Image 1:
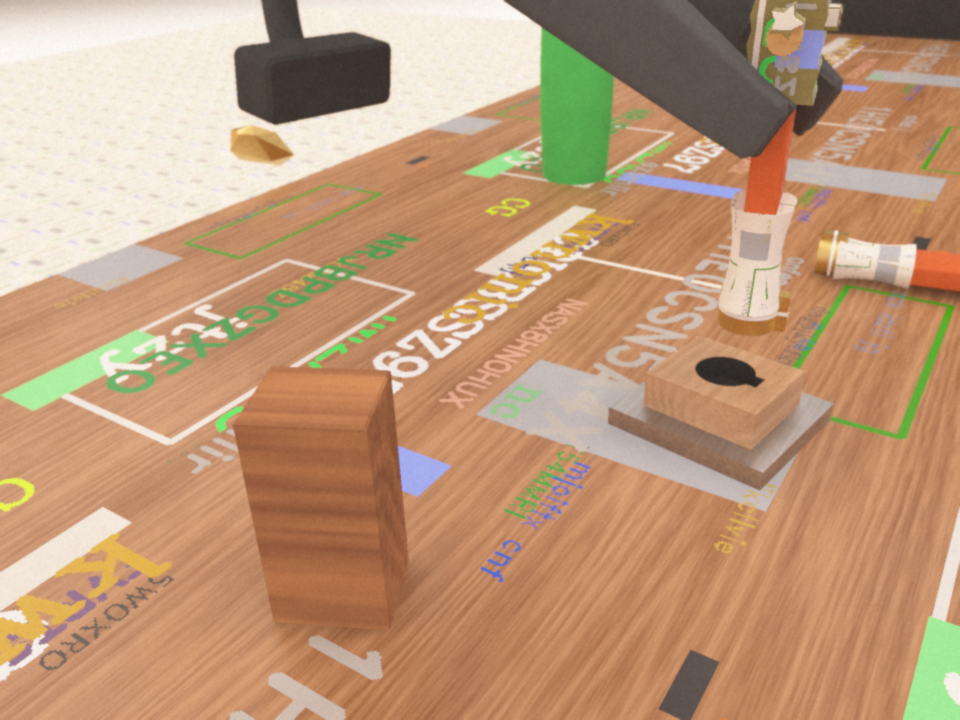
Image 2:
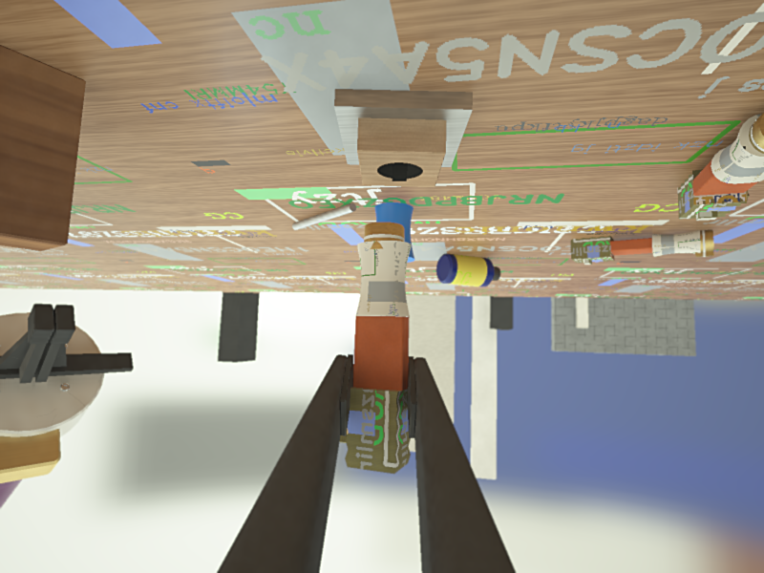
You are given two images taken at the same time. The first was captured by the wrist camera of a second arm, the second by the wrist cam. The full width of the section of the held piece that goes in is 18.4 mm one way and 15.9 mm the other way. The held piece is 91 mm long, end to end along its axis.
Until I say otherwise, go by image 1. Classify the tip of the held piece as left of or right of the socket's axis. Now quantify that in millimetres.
right, 3.9 mm

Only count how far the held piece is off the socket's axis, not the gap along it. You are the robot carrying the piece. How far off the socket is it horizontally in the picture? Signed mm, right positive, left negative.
+3.9 mm

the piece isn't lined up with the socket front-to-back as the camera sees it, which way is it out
forward, toward the camera

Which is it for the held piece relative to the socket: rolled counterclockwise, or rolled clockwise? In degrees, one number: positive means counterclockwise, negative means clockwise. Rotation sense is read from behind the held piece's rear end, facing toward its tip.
21

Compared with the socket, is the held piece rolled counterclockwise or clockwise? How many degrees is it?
counterclockwise, 21 degrees

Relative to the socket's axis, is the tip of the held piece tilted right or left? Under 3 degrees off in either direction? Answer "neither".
neither
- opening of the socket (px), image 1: (725, 371)
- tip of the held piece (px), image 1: (746, 323)
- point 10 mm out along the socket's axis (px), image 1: (729, 341)
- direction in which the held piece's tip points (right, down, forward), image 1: [0.02, 0.87, 0.49]
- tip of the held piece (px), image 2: (384, 226)
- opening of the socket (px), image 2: (399, 171)
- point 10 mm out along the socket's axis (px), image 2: (399, 196)
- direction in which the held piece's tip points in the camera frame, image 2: [0.03, -0.99, 0.11]
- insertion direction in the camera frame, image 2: [0.03, -0.99, 0.11]
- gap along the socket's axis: 20.3 mm
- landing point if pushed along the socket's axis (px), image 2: (386, 177)
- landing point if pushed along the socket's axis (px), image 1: (737, 385)

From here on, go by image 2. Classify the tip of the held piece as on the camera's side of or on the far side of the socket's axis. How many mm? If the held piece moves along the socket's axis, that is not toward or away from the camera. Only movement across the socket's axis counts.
far side, 6.8 mm

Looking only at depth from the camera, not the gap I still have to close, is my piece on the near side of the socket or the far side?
It's on the far side.
